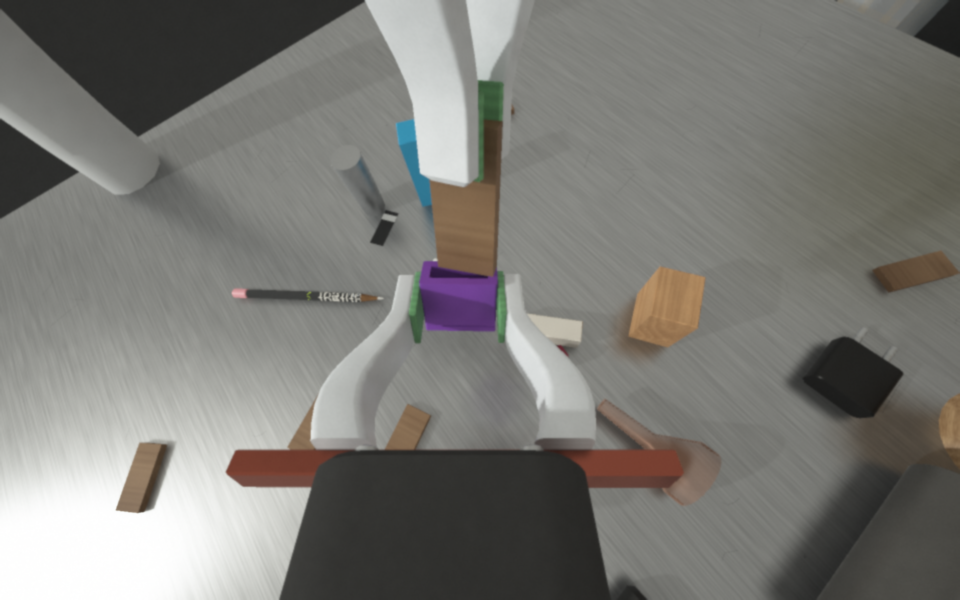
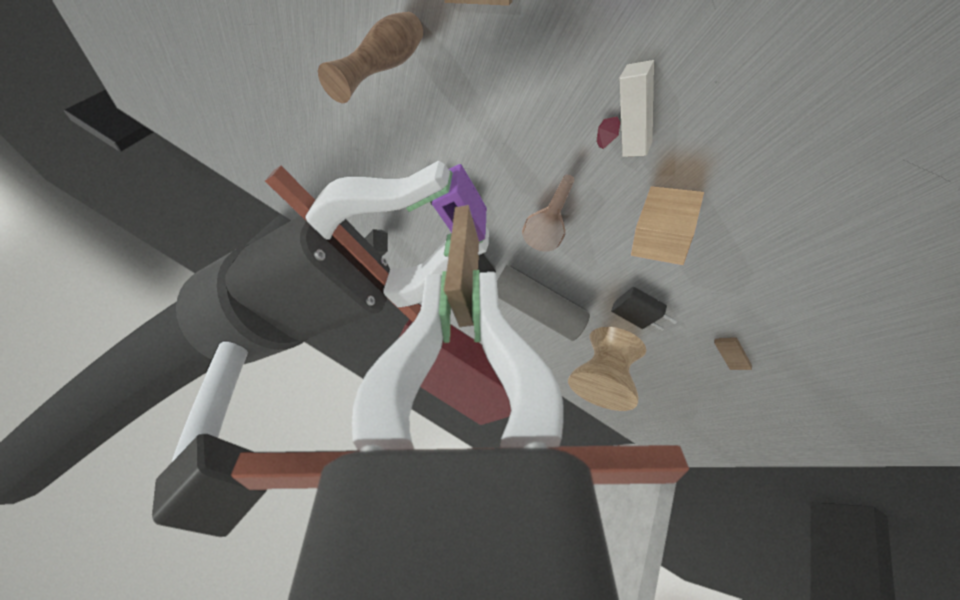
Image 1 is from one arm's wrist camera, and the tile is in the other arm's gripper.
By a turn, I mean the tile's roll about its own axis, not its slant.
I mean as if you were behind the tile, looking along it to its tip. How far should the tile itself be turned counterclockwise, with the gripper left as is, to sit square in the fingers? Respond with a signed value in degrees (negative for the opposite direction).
-12
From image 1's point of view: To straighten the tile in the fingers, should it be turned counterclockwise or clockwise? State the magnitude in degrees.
Clockwise, 12 degrees
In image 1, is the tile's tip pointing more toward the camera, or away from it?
Away
